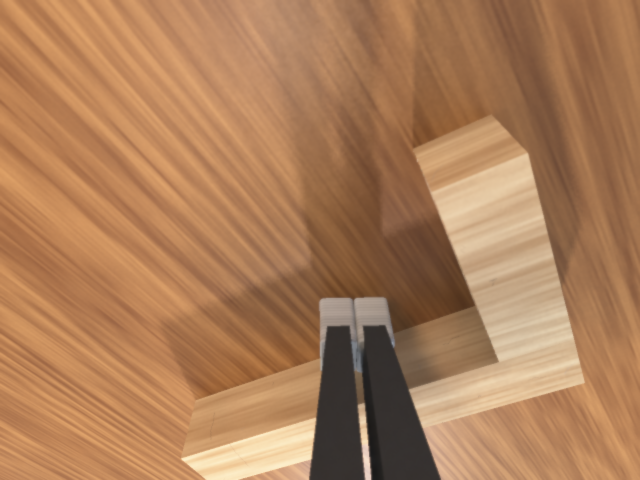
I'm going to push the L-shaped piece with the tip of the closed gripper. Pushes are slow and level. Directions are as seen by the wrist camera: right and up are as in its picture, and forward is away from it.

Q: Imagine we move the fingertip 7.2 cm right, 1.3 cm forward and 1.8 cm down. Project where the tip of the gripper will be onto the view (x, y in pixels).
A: (554, 358)

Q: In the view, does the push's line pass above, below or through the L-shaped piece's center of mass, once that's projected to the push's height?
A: Above it

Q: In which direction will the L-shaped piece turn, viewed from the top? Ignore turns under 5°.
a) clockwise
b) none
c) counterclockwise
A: a
